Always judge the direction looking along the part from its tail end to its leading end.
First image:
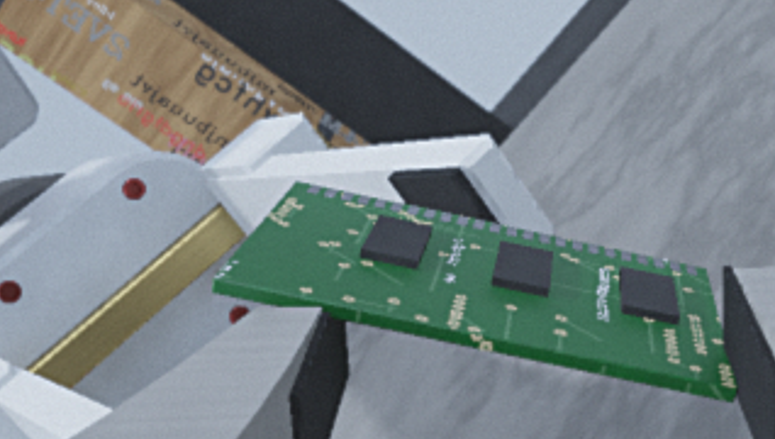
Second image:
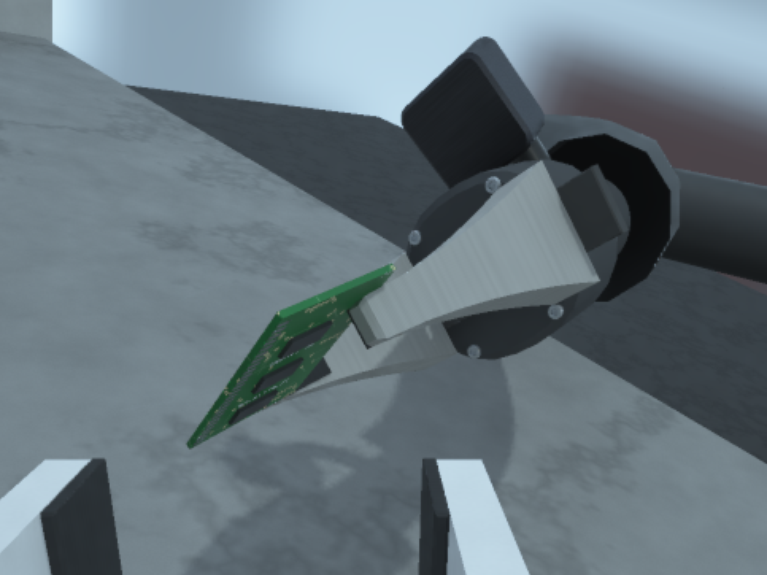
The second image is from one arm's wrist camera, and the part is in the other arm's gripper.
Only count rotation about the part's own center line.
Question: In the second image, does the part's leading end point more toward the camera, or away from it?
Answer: Toward

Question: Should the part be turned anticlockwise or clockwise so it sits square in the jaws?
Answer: Anticlockwise
